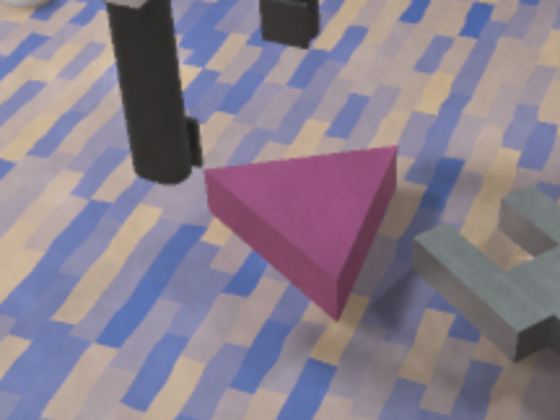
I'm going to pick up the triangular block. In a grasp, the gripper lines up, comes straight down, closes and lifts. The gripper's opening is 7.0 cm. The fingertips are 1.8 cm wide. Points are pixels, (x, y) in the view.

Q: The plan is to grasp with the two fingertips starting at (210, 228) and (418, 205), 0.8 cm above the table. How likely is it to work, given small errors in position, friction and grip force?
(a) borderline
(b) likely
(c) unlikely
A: a
